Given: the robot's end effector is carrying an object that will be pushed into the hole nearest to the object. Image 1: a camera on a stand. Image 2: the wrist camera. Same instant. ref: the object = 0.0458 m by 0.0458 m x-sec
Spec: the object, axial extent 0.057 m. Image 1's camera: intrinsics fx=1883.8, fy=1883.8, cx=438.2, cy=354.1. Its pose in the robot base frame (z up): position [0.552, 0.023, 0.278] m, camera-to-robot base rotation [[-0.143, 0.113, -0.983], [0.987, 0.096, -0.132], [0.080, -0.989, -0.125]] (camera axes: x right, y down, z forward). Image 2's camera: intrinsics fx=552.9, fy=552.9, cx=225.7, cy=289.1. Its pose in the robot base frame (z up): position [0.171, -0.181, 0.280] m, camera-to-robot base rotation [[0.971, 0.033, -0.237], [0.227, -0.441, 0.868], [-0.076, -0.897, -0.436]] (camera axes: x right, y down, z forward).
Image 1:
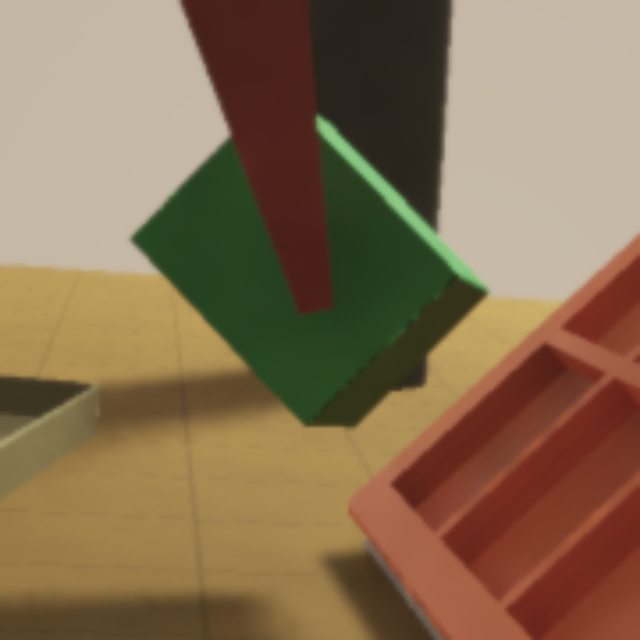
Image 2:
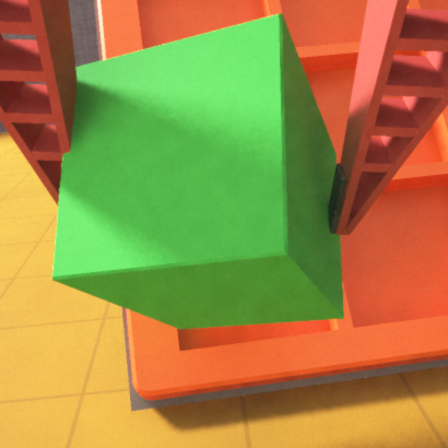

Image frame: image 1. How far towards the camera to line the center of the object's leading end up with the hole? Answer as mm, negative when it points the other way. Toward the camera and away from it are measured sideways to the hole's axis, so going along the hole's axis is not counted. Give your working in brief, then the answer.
Image 1: leading end at (403, 356), hole at (492, 431)
Image 2: leading end at (257, 243), hole at (247, 265)
Let g be the gap along the axis, d the offset away from image 1's camera, and s the offset to the right in image 1
s ≈ -3.8 mm
In image 1 it looks 25.5 mm out along the axis: 0.96 g + 0.29 d = 25.5
In image 2 it looks 1.4 mm across the axis (right is positive): -0.96 d - 0.29 s = 1.4
Solving: g = 26.7 mm, d = -0.3 mm
So: -0.3
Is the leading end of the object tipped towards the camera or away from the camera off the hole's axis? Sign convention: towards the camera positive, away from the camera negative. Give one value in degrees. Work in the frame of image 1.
23
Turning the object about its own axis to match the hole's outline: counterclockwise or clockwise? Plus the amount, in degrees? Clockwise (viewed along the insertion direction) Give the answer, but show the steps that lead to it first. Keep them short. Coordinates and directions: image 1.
Across its leading end, its midline runs from (332, 427) to (475, 285)
Matched to the hole, that would run from (329, 425) to (476, 287)
So it's rolled about 9° clockwise
So: counterclockwise, 9 deg
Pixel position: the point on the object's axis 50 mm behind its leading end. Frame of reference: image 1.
(252, 199)
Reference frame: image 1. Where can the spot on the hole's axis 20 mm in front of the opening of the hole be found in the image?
(435, 367)
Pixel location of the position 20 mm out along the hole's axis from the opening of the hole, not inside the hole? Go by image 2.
(252, 240)
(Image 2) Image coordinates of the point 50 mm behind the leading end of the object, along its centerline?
(179, 164)
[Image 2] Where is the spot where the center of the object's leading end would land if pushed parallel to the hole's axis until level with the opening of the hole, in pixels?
(249, 276)
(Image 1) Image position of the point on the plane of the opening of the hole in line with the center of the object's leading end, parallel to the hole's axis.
(480, 442)
